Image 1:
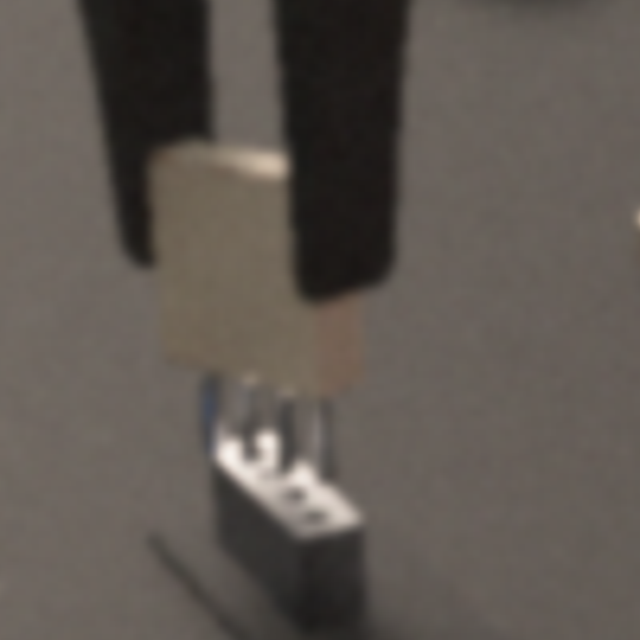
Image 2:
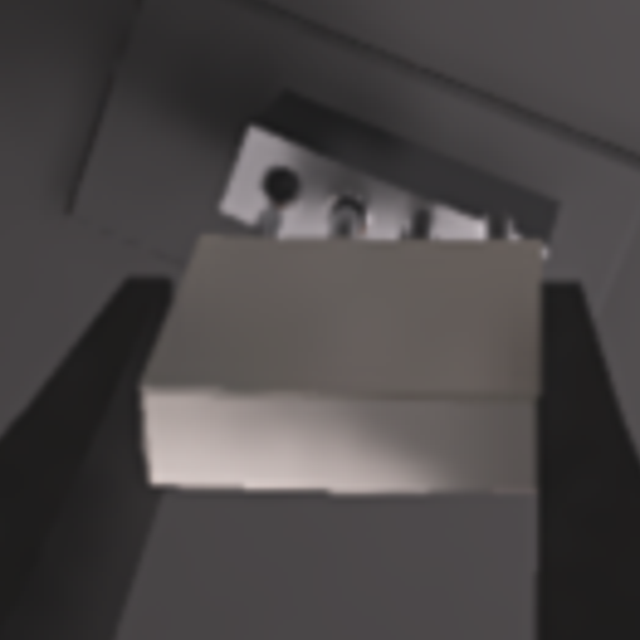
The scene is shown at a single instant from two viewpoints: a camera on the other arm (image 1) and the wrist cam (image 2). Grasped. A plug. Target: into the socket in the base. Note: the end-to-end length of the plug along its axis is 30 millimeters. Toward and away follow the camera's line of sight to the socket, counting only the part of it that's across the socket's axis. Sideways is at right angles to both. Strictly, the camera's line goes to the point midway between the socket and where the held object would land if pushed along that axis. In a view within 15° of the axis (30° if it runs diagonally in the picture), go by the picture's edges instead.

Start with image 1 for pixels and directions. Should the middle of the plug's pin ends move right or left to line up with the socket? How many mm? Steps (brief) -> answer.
Tip at (269, 467), socket at (284, 483)
Gap along the axis ≈ 2.1 mm
Pushed straight in, it lands at (270, 487)
Its miss has a component of 14.6 px left
Scale that way ≈ 10.5 px/mm
Offset = 14.6 / 10.5 = 1.4 mm
=> right, 1.4 mm
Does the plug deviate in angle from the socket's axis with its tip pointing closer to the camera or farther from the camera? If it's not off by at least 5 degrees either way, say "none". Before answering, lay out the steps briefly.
If it were straight, the plug would be seen about 64° from end-on
It's seen about 72° from end-on
Its rear end leans 72 - 64 = 8° farther from the camera, so its tip points closer to the camera
=> closer
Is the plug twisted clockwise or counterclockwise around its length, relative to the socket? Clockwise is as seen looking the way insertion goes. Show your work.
Across its tip, its midline runs from (261, 470) to (276, 464)
Matched to the socket, that would run from (259, 469) to (278, 465)
So it's rolled about 21° counterclockwise
=> counterclockwise
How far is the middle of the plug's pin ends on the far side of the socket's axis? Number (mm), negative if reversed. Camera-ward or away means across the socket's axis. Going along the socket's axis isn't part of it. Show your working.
Image 1: tip at (269, 467), socket at (284, 483)
Image 2: tip at (384, 221), socket at (381, 230)
Let g be the gap along the axis, d the offset away from image 1's camera, and s the offset to the right in image 1
s ≈ -1.4 mm
In image 1 it looks 1.7 mm out along the axis: 0.9 g + 0.44 d = 1.7
In image 2 it looks -0.1 mm across the axis (right is positive): 0.97 d - 0.25 s = -0.1
Solving: g = 2.1 mm, d = -0.5 mm
=> -0.5
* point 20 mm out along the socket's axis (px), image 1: (273, 290)
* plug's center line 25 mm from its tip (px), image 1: (252, 212)
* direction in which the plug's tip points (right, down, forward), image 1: [0.05, 0.97, 0.24]
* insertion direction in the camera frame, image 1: [0.04, 0.93, 0.36]
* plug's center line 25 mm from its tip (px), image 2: (347, 400)
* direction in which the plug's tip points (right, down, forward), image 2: [0.00, -0.23, 0.97]
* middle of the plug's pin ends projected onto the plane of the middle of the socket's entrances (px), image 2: (389, 212)
